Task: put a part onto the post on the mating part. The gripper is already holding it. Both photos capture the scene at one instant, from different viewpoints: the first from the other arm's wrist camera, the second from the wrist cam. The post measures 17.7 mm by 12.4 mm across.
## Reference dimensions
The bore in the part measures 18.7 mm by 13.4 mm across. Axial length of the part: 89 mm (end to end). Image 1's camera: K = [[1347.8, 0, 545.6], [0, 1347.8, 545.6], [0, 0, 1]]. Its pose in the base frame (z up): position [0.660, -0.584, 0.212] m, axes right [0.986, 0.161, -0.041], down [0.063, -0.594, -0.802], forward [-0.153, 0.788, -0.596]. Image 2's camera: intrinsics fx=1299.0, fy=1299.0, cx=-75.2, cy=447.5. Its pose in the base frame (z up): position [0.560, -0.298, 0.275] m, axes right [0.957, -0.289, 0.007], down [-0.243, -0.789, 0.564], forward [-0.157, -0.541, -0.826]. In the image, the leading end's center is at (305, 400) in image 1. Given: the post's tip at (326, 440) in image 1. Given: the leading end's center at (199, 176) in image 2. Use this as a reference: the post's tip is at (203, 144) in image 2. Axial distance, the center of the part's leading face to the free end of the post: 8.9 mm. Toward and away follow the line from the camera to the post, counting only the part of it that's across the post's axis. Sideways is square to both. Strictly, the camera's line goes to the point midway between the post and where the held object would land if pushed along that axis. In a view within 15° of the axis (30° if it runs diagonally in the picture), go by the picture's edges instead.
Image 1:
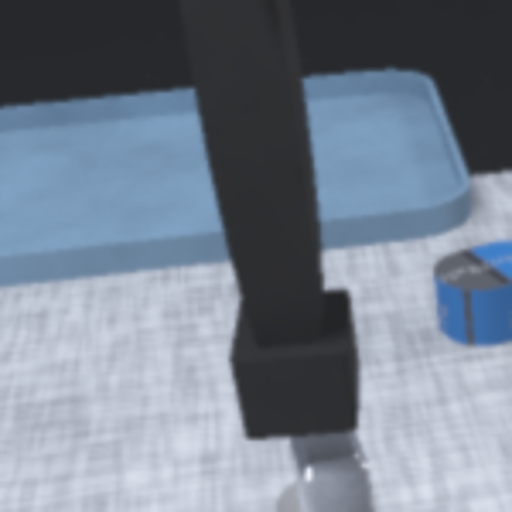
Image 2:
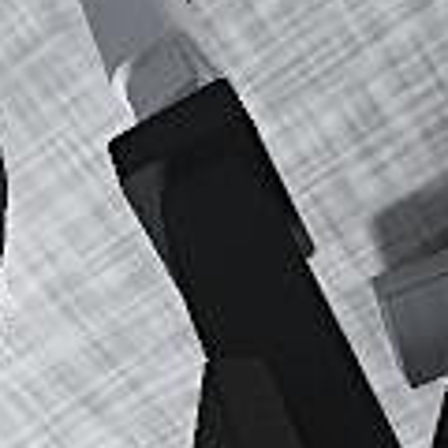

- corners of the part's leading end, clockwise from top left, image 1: (255, 371), (360, 362), (359, 432), (244, 442)
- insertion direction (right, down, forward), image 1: [0.04, 0.80, 0.60]
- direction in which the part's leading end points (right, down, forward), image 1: [0.04, 0.80, 0.60]
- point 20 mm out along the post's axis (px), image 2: (229, 195)
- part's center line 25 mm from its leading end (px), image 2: (233, 248)
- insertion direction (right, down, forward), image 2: [-0.01, -0.56, 0.83]
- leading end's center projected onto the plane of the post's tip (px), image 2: (189, 154)
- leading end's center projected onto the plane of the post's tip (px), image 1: (312, 442)

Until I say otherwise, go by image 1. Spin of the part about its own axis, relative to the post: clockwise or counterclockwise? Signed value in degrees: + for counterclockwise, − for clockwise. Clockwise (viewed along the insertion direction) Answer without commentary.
-12

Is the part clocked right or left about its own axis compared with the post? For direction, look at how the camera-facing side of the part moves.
left
